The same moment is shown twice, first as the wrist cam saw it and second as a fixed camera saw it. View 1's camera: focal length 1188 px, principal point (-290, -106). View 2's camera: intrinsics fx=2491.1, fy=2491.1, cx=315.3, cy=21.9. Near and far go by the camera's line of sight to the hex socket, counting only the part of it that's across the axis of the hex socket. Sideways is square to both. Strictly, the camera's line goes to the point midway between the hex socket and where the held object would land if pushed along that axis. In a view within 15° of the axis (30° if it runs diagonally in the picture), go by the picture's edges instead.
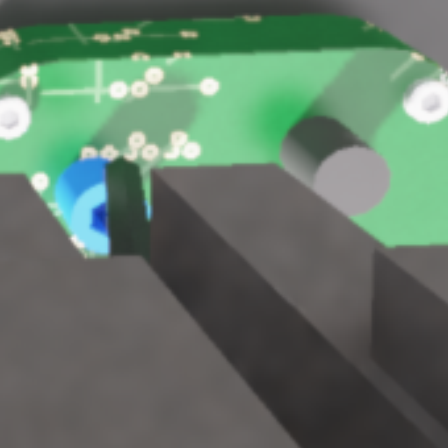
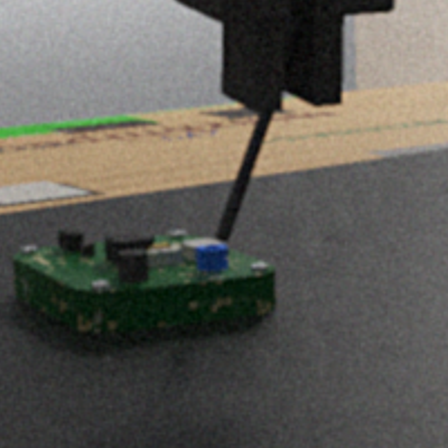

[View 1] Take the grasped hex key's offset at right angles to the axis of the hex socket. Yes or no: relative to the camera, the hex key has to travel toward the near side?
No

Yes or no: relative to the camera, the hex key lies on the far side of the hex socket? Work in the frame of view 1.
No

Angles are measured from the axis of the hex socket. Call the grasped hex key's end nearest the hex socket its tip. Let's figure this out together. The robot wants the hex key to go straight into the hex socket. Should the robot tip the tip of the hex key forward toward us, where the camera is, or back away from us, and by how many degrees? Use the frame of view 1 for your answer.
Forward toward us, 21 degrees.

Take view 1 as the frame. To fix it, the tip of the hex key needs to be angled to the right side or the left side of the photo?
It needs to be angled to the left side.

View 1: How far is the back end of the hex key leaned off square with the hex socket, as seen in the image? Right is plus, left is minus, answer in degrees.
-7°

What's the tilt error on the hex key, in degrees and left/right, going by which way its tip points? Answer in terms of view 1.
7° right

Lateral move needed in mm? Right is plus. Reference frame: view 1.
-3 mm

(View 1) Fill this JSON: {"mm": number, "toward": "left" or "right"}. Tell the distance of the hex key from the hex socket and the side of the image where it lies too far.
{"mm": 3, "toward": "right"}

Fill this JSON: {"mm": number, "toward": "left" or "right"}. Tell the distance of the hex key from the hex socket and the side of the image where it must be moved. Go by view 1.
{"mm": 3, "toward": "left"}
